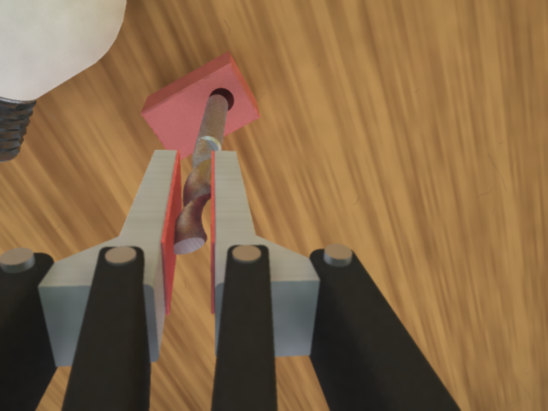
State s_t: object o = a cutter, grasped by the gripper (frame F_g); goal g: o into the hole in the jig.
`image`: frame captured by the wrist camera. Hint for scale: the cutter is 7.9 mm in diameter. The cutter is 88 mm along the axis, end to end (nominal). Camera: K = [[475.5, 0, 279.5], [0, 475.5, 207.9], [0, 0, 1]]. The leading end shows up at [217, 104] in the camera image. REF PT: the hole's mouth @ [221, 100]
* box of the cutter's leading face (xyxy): [208, 95, 225, 112]
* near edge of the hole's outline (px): [221, 87]
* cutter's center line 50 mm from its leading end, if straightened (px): [218, 157]
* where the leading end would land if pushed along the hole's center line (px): [217, 100]
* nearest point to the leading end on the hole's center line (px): [221, 104]

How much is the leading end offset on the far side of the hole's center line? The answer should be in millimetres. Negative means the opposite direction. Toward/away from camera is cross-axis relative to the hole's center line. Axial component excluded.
0.0

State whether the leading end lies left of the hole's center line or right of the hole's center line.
left

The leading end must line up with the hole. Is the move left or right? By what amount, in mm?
right, 1.6 mm

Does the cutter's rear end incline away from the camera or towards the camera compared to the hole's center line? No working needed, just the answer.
away
